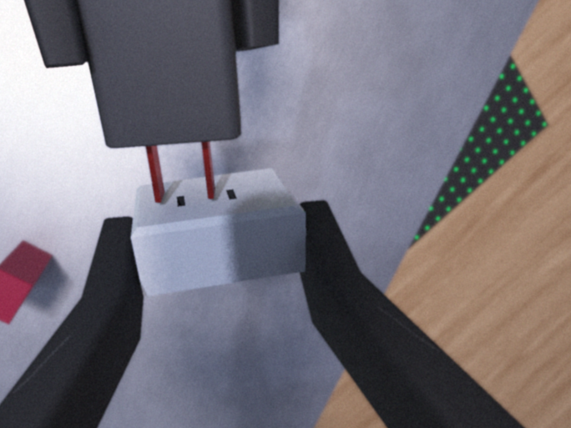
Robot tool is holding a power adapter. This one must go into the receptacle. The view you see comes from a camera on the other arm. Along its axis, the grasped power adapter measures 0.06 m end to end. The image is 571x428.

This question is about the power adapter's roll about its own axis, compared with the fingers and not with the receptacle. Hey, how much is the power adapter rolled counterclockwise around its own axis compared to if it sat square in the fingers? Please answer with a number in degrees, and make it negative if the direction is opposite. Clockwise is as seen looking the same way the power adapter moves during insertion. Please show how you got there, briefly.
Across its tip, its midline runs from (157, 198) to (214, 194)
Square in the fingers, that would run from (157, 202) to (213, 190)
So it's rolled about 21° clockwise
=> -21

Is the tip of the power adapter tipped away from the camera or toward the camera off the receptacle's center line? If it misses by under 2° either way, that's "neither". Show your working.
If it were straight, the power adapter would be seen about 68° from end-on
It's seen about 68° from end-on
Its tail end leans 68 - 68 = 0°
=> neither

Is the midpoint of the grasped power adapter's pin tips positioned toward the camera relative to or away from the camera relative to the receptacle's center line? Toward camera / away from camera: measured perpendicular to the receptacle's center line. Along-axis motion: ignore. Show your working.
Tip at (186, 196), receptacle at (206, 197)
Gap along the axis ≈ 1.5 mm
Pushed straight in, it lands at (186, 202)
Its miss has a component of 2.1 px toward the camera
Scale that way ≈ 1.54 px/mm
Offset = 2.1 / 1.54 = 1.4 mm
=> toward

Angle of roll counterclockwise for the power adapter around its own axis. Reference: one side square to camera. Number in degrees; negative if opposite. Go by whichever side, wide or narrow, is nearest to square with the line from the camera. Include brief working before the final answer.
Across its tip, its midline runs from (157, 198) to (214, 194)
Square to the camera, that would run from (156, 200) to (214, 192)
So it's rolled about 9° clockwise
=> -9

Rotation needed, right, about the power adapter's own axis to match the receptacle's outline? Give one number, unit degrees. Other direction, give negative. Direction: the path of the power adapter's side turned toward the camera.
9

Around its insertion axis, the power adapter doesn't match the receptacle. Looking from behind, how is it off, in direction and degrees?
Clockwise by 9°
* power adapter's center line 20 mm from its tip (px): (174, 114)
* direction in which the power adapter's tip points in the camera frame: [0.08, 0.88, 0.46]
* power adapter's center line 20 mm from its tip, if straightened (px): (174, 114)
